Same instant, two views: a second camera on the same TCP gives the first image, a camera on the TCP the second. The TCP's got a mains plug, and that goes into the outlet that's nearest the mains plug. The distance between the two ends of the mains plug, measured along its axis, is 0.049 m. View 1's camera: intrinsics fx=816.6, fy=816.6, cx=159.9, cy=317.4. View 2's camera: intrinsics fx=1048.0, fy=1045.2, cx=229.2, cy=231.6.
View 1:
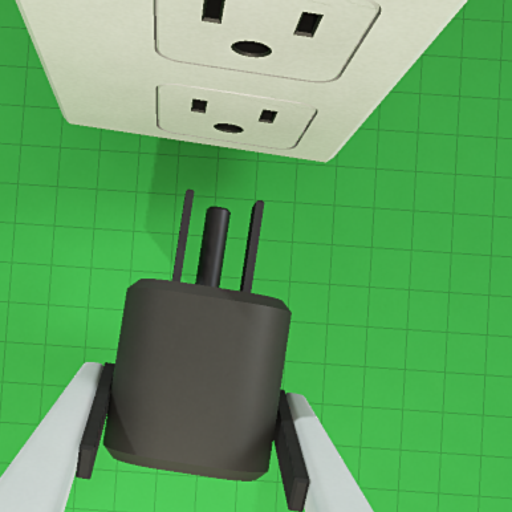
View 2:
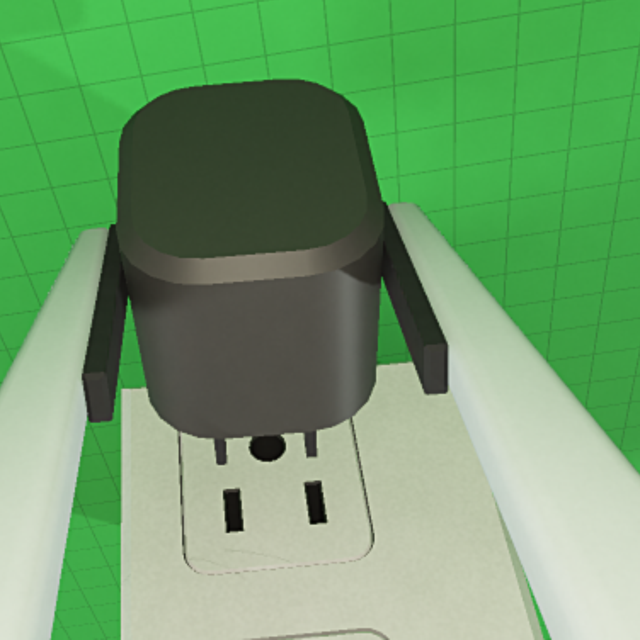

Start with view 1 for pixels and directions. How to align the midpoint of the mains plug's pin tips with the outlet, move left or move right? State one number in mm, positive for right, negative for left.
-0.6
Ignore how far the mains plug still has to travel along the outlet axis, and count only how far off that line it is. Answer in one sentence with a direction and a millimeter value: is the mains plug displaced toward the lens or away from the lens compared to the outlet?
It is displaced 0.6 mm away from the lens.
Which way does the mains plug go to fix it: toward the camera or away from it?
Toward the camera, 0.6 mm.
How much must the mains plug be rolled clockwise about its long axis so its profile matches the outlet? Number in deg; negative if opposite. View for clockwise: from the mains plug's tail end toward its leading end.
-1
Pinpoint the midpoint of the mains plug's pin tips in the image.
(221, 203)
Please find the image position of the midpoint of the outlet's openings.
(231, 119)
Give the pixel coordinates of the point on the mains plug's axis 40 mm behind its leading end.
(189, 413)
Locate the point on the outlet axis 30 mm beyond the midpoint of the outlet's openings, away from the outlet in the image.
(207, 275)
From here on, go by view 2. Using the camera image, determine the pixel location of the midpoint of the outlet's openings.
(271, 477)
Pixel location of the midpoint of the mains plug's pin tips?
(262, 414)
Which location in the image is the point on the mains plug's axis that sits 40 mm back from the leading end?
(248, 218)
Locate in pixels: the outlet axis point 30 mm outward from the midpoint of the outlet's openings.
(263, 356)
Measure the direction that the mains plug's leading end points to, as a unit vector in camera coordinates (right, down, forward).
[0.06, 0.72, 0.69]
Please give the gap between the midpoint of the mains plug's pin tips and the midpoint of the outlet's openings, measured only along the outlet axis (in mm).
15.9 mm
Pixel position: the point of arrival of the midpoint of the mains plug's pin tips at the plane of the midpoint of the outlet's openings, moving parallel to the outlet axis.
(266, 474)
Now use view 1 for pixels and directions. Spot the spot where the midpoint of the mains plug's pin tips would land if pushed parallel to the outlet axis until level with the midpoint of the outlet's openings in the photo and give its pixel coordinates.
(234, 120)
